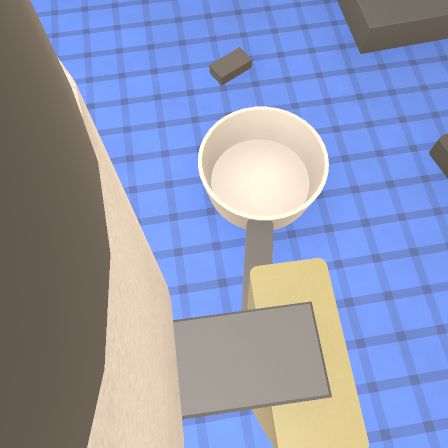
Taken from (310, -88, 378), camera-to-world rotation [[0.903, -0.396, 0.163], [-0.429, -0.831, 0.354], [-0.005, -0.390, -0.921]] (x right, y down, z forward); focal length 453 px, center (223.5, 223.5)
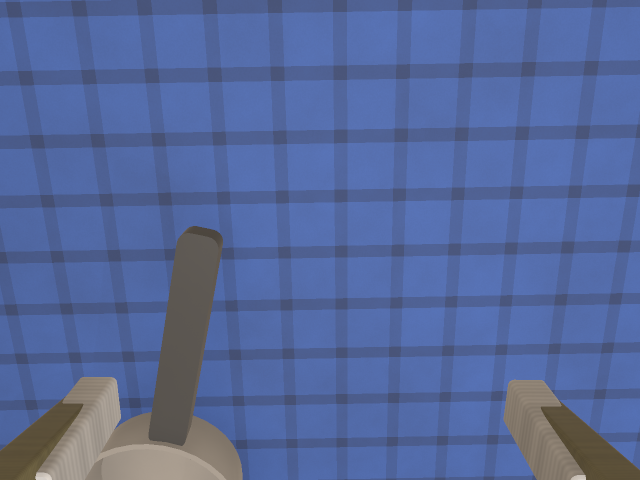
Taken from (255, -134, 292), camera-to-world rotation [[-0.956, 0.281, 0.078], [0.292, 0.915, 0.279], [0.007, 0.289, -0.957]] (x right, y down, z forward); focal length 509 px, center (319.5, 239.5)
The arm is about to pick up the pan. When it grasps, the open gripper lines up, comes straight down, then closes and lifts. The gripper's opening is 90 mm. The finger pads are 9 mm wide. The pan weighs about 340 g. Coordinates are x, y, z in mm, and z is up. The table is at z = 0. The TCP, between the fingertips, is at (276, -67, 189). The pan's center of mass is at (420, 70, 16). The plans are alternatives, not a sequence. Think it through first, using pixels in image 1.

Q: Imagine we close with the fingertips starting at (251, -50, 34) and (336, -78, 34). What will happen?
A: Open fingertips: (127, 402) and (252, 384)
Their height above the table: 34 mm
Way in: a finger hits the pan at (258, 391).
Answer: A finger hits the pan on the way in.

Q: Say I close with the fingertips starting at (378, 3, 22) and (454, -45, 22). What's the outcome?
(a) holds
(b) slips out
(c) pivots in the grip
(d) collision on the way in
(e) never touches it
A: Open fingertips: (252, 268) and (363, 281)
Their height above the table: 22 mm
Way in: a finger hits the pan at (253, 256).
Answer: d
